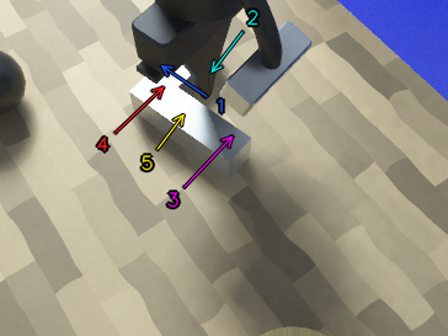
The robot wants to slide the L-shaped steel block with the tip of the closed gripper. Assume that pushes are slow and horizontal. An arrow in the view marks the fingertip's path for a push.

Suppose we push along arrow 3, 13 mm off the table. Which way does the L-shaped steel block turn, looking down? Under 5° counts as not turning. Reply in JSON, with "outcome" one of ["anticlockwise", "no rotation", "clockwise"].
{"outcome": "anticlockwise"}
